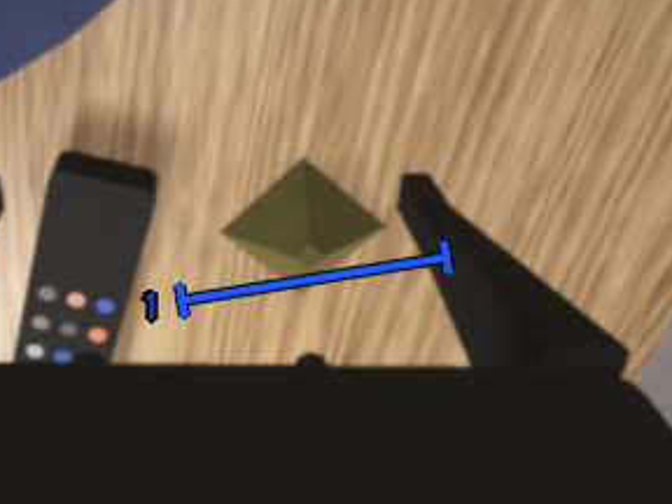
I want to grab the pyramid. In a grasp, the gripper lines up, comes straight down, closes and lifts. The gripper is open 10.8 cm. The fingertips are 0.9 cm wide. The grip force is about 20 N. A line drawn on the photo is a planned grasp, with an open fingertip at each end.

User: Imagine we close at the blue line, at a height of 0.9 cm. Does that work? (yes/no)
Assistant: no
